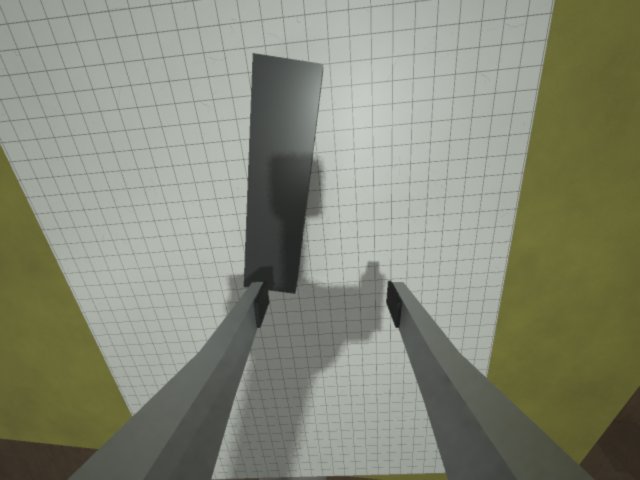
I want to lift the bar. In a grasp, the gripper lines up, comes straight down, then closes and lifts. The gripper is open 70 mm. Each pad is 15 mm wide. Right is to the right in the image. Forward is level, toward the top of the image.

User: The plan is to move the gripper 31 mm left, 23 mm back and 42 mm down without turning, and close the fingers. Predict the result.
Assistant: It's held firmly, and lifts cleanly.
